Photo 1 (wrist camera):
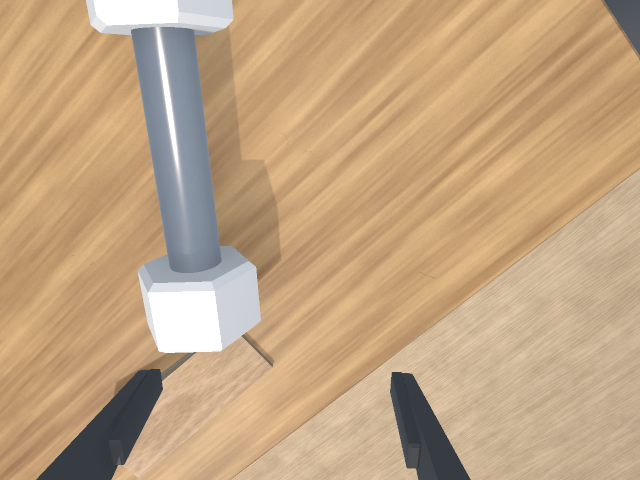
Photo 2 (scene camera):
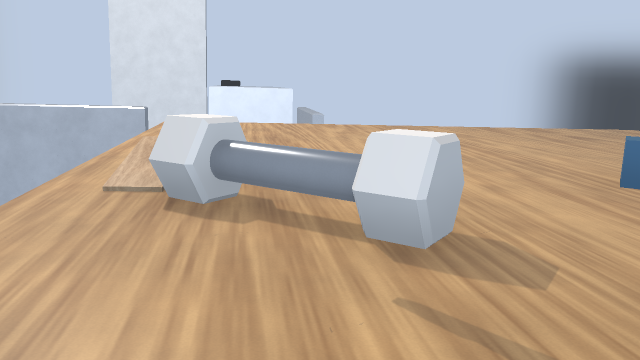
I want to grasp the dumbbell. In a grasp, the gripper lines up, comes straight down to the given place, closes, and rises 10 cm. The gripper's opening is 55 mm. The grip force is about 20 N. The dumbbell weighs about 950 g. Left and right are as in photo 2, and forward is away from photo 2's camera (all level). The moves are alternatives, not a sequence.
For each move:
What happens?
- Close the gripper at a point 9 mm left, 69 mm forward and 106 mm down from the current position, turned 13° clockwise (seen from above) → It slips out as the fingers close.
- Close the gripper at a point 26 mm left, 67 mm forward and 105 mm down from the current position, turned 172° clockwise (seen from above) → The fingers miss it, and close on air.
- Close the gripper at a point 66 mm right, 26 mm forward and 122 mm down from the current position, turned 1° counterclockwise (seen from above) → It's held firmly, and lifts cleanly.
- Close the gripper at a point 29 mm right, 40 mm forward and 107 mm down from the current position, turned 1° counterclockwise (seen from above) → It swings in the fingers, since they grip too far from its center of mass.
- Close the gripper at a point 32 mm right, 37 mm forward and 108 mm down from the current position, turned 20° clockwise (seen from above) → It swings in the fingers, since they grip too far from its center of mass.
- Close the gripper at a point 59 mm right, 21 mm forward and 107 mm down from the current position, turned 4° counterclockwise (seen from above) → It's held firmly, and lifts cleanly.
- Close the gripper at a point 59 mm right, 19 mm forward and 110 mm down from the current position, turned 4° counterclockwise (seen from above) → It's held firmly, and lifts cleanly.
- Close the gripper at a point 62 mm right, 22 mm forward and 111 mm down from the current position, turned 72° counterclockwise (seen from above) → A finger hits the dumbbell on the way in.
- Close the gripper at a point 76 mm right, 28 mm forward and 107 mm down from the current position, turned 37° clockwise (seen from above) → A finger hits the dumbbell on the way in.
